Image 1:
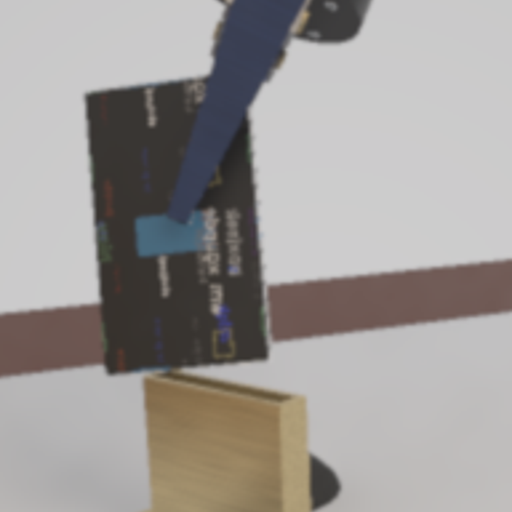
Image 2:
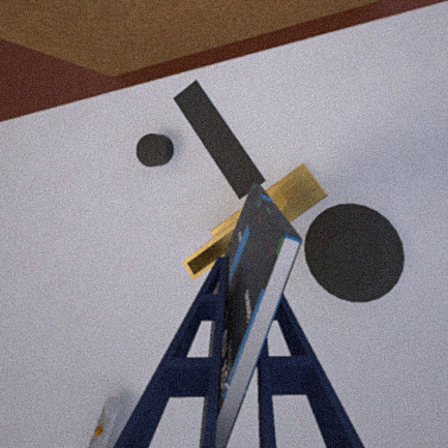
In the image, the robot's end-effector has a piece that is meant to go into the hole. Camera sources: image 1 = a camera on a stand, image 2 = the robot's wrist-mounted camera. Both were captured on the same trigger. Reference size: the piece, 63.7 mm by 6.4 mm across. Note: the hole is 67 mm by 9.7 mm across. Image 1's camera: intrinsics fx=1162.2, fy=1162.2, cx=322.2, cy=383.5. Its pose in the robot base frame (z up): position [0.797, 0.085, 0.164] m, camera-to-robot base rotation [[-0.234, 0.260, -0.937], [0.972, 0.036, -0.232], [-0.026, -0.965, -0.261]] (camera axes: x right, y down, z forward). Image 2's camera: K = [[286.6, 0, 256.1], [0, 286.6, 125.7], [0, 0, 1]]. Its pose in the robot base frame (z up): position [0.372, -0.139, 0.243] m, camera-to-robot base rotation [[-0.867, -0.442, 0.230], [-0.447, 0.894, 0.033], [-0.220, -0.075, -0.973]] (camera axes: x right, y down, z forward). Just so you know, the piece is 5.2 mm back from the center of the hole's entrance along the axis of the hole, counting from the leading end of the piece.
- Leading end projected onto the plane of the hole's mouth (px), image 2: (241, 227)
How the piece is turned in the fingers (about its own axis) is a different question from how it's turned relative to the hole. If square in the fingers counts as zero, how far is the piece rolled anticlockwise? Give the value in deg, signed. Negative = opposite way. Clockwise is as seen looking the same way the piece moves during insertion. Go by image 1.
-20
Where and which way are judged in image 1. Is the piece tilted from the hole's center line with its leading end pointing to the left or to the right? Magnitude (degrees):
1° right
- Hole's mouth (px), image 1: (221, 385)
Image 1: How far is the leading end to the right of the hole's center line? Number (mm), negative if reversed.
-11.9
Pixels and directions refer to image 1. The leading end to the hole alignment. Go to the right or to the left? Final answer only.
Right
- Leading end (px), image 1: (188, 368)
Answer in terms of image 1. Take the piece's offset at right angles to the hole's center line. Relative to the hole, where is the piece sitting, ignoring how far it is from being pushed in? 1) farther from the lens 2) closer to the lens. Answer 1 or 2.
1
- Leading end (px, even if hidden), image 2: (239, 229)
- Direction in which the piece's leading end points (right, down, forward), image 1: [0.08, 1.00, -0.05]
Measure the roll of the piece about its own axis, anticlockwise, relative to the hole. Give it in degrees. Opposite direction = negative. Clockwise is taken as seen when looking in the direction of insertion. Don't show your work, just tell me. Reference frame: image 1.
+32
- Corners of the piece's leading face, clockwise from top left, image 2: (253, 183), (259, 185), (224, 276), (217, 274)
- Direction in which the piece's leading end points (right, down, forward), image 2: [-0.10, 0.06, 0.99]
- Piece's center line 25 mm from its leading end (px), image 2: (240, 242)
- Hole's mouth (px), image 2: (227, 242)
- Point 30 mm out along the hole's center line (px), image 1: (217, 307)
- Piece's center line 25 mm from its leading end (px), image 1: (183, 303)
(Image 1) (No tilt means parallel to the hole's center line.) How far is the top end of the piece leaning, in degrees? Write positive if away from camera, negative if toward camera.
+18°
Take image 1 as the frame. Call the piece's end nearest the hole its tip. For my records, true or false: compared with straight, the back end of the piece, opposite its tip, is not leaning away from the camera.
False
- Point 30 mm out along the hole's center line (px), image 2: (210, 259)
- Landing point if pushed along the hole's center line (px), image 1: (189, 381)
